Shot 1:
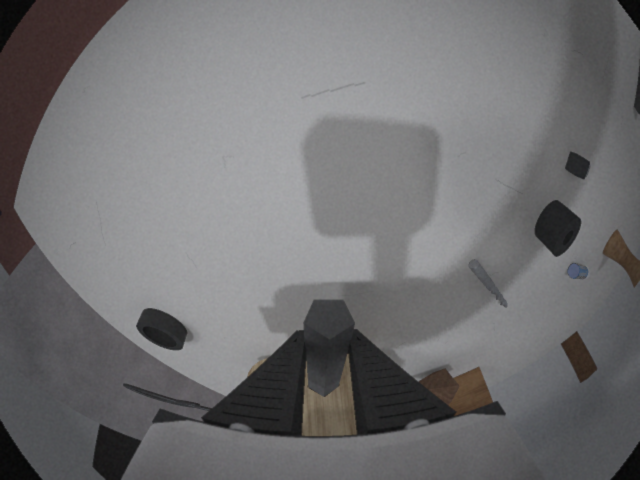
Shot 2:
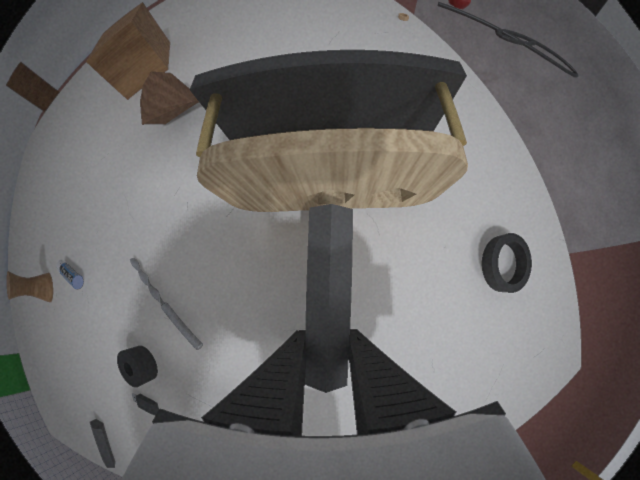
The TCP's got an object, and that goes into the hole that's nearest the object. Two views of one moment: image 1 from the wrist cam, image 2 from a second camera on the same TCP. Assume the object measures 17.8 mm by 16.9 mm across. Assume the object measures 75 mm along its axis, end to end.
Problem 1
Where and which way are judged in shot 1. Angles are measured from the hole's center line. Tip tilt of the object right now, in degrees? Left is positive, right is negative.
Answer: +3°
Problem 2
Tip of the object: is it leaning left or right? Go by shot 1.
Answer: Left.
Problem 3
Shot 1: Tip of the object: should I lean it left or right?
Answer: Right.
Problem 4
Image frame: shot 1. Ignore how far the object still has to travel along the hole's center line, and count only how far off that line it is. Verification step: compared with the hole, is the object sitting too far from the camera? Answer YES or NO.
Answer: NO
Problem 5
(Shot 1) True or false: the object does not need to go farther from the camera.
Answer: False
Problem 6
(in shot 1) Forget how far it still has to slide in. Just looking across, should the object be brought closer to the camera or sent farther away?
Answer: farther away
